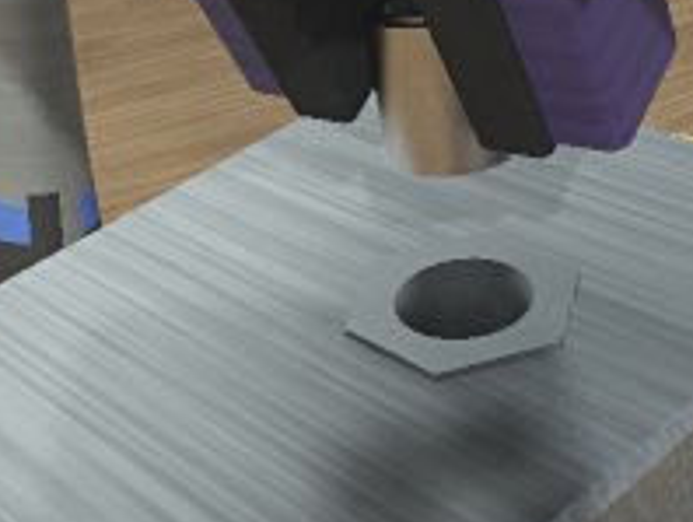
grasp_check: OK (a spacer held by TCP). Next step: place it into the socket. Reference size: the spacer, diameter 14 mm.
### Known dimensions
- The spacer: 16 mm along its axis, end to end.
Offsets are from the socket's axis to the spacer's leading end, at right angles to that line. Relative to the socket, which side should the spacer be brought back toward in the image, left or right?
Left

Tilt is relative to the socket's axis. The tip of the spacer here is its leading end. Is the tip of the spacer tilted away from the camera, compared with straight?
No

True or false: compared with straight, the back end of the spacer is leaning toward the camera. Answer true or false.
false

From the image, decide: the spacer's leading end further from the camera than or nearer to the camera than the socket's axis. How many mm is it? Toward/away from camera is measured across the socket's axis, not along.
Nearer, 1 mm

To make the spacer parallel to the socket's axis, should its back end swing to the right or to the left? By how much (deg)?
0°
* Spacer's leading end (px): (452, 149)
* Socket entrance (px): (463, 297)
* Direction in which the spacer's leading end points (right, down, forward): [0.16, 0.90, 0.41]

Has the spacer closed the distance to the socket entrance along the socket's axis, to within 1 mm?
No
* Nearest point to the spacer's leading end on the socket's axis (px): (445, 148)
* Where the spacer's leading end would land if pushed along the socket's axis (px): (470, 299)
